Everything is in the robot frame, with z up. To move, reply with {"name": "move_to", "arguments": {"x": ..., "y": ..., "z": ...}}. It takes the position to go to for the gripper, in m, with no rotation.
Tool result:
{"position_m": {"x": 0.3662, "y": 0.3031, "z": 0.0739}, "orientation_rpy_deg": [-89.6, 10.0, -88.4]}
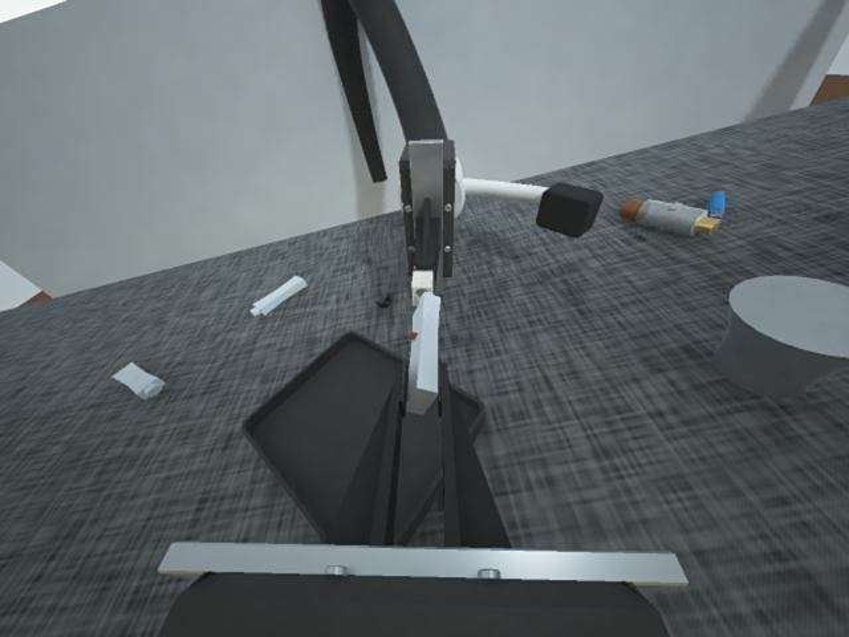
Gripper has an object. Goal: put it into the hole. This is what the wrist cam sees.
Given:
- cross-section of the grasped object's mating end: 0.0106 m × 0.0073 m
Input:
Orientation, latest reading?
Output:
[-89.6, 10.0, -88.4]
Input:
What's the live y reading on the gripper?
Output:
0.3031
